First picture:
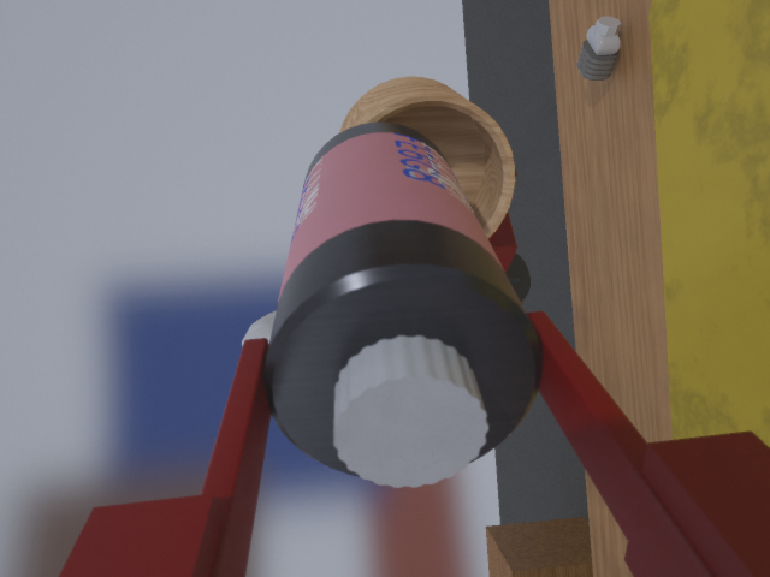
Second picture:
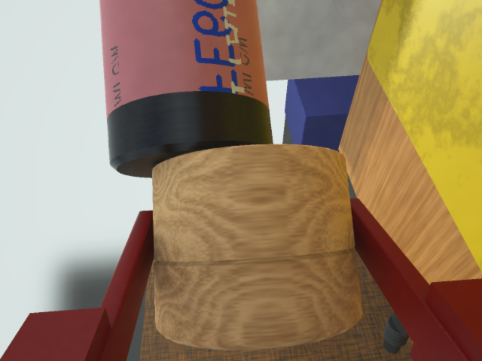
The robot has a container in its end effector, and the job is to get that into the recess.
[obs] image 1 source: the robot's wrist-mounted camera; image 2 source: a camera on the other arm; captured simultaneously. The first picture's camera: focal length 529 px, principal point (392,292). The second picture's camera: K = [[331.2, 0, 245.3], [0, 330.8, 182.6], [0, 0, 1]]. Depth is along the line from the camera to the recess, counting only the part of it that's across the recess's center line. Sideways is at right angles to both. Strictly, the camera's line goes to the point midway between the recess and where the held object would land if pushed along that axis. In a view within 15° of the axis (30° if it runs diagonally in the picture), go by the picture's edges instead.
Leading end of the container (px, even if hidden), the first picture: (379,197)
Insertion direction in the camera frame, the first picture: [-0.11, -0.48, 0.87]
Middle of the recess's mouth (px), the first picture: (428,188)
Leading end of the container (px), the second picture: (195,166)
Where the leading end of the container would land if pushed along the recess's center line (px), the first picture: (379,196)
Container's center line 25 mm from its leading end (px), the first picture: (383,223)
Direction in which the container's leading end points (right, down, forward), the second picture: [0.11, 0.99, -0.11]
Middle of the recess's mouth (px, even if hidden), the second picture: (248,169)
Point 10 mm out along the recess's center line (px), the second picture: (246,143)
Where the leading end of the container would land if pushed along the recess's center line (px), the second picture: (195,170)
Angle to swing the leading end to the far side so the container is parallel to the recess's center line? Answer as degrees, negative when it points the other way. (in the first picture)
1
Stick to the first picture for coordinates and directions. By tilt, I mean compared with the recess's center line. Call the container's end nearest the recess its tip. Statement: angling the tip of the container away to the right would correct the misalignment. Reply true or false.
false
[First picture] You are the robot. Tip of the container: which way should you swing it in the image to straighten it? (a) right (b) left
b
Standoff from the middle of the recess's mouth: 0.17 cm
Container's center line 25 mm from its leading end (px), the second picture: (189,100)
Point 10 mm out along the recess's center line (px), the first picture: (433,196)
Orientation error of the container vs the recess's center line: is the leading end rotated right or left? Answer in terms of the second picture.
Right
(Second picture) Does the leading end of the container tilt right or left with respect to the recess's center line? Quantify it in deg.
3° right
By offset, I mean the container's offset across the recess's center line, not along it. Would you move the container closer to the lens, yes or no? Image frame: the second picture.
No
